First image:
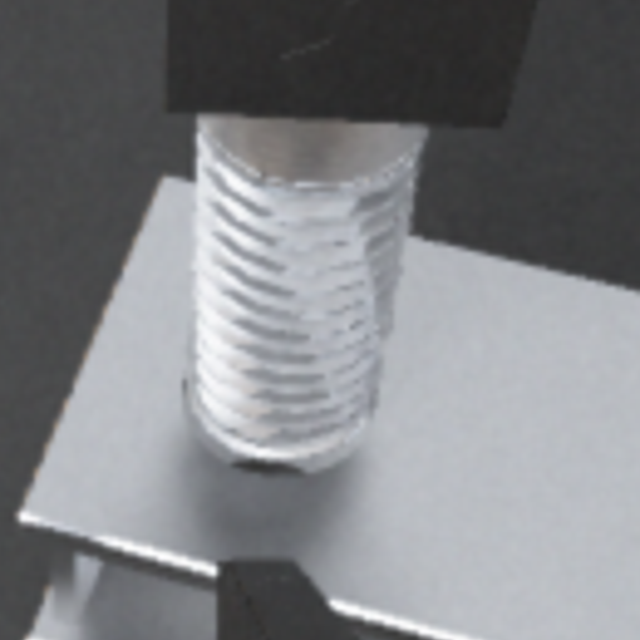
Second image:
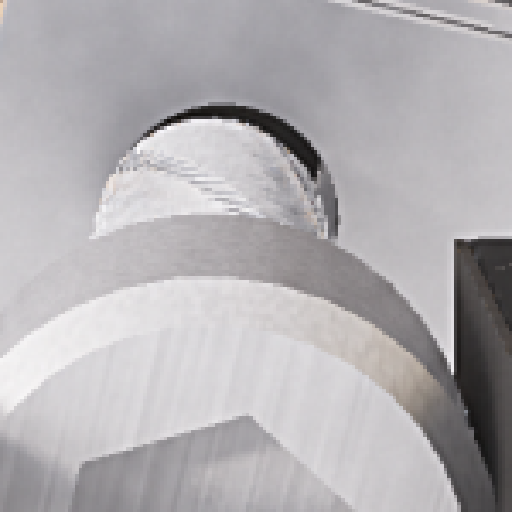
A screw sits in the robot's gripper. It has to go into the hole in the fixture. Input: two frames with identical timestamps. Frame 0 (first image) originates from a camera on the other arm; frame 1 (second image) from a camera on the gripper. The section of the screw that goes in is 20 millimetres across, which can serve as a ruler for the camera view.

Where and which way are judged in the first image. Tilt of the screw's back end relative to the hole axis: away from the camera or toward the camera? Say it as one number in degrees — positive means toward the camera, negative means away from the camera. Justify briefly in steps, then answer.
If it were straight, the screw would be seen about 37° from end-on
It's seen about 37° from end-on
Its back end leans 37 - 37 = 0°
=> 0
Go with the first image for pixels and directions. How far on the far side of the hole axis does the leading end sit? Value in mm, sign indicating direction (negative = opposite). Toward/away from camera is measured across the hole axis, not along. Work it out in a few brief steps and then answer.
The first image: leading end at (280, 386), hole at (278, 395)
The second image: leading end at (210, 227), hole at (223, 218)
Let g be the gap along the axis, d the offset away from the first image's camera, and s the offset to the right in the first image
s ≈ 0.1 mm
In the first image it looks 1.0 mm out along the axis: 0.6 g + 0.8 d = 1.0
In the second image it looks -1.2 mm across the axis (right is positive): 0.99 d - 0.12 s = -1.2
Solving: g = 3.3 mm, d = -1.2 mm
=> -1.2
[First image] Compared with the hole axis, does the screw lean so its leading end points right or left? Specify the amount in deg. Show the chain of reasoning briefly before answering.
Leading end at (280, 386)
30 mm back along its center line: (304, 185)
If it were straight, that would be at (309, 182)
The difference has a component of 4.3 px left
At about 11.25 px/mm, that's 4.3 / 11.25 = 0.4 mm
Its back end leans asin(0.4 / 30) = 1° that way, so its leading end points right
=> 1° right
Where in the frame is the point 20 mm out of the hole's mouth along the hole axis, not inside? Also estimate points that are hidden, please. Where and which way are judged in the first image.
(295, 270)
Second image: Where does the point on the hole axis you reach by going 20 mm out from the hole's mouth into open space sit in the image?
(226, 274)
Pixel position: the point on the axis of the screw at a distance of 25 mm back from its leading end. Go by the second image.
(209, 296)
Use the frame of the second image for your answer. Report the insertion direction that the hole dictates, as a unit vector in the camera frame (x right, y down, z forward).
[-0.02, -0.27, 0.96]
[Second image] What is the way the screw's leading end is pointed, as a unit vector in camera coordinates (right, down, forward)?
[-0.01, -0.26, 0.97]
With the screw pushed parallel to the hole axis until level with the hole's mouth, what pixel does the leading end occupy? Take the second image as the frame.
(209, 219)
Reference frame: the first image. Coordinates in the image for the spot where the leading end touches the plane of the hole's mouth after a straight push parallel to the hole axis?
(278, 404)
